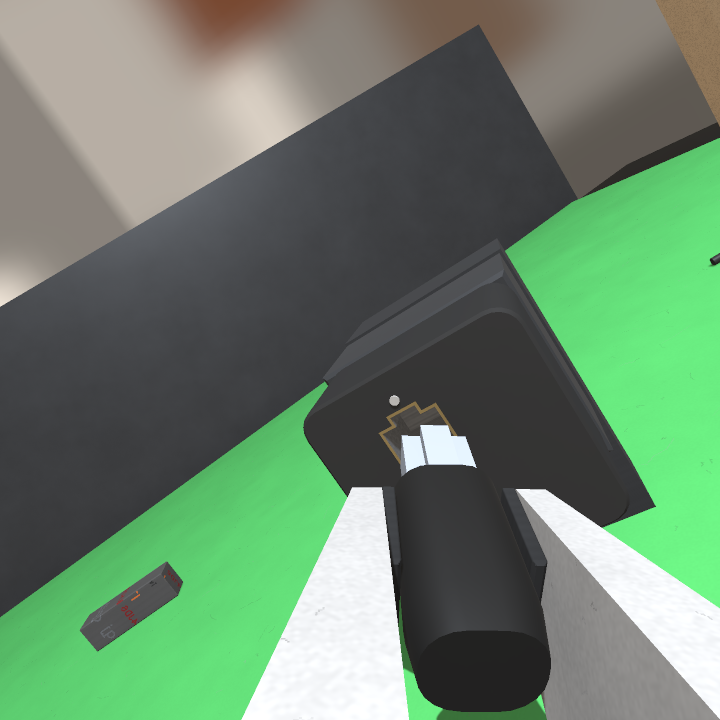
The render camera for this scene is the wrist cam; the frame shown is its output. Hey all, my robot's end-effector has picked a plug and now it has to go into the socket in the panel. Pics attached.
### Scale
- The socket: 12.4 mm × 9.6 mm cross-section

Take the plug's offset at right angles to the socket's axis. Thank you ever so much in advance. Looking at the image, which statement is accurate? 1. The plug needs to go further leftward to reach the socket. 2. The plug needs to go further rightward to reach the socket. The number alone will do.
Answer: 1

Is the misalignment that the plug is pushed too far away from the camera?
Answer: No

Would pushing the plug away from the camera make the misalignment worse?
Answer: No

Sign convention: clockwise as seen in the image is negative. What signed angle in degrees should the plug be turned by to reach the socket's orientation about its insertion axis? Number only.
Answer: 35

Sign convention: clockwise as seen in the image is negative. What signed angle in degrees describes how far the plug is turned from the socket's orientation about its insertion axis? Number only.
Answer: -35

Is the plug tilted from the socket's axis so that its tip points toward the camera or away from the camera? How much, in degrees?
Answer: Toward, 1 deg

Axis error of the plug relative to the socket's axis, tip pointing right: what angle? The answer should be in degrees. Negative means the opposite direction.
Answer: -12

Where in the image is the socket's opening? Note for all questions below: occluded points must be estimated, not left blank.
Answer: (418, 435)

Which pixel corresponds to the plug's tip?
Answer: (432, 451)

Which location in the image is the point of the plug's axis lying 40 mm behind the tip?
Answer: (472, 626)

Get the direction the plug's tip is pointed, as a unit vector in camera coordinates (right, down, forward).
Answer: [0.01, -0.35, 0.94]

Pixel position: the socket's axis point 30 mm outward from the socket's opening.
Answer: (397, 523)

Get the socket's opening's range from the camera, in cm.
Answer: 11.1 cm

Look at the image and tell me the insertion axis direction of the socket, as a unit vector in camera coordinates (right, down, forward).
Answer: [0.20, -0.31, 0.93]

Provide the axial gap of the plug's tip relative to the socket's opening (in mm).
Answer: 7.8 mm

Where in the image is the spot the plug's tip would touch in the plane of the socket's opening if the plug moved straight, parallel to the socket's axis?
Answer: (435, 432)
